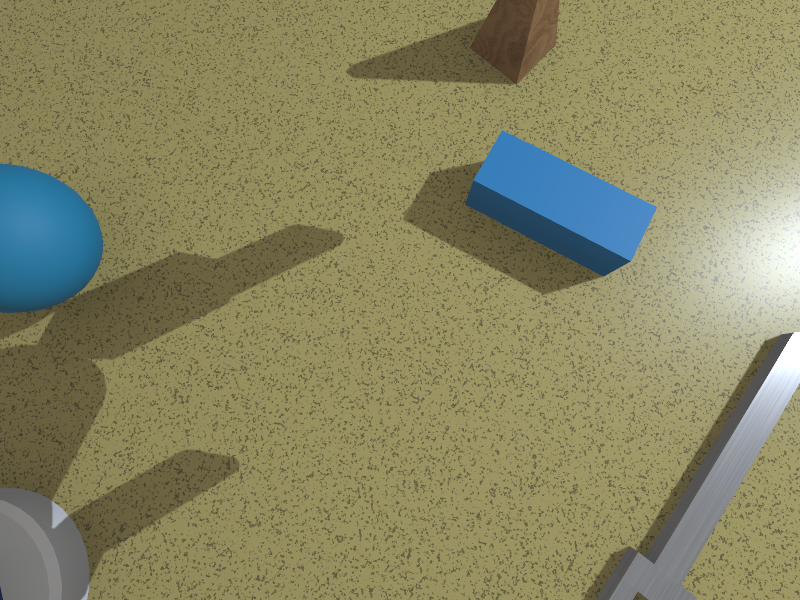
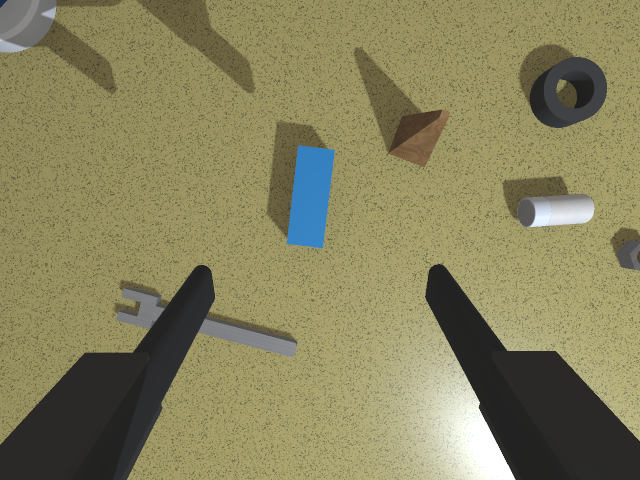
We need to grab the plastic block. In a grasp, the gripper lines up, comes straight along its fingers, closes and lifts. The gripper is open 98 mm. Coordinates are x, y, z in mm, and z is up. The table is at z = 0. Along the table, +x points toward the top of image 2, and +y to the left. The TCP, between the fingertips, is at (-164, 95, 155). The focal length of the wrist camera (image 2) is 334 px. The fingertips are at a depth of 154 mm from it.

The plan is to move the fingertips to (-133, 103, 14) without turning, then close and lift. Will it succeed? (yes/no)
yes

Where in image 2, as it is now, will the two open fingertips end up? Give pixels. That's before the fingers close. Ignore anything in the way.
(254, 219) and (366, 219)

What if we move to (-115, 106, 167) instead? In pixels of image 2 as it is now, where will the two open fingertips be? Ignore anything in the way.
(175, 173) and (410, 173)

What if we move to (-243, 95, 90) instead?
(246, 382) and (393, 382)

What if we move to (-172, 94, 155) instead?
(215, 300) and (427, 300)
